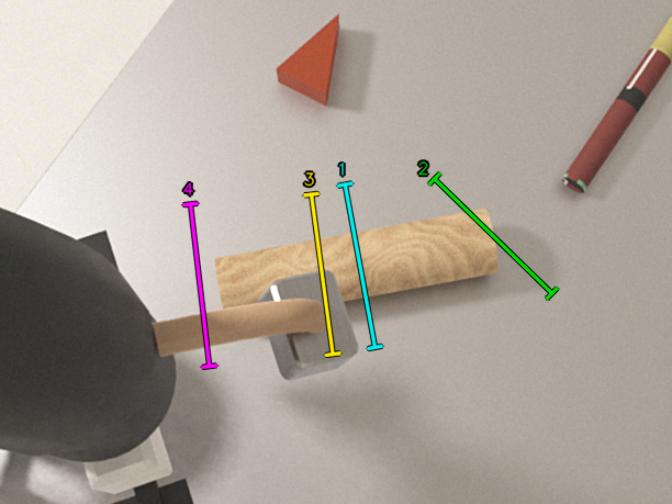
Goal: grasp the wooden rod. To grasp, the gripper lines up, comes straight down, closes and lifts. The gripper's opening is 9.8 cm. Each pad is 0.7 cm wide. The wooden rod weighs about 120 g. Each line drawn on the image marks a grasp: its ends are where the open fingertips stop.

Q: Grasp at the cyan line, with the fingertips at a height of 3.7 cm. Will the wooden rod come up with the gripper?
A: No.
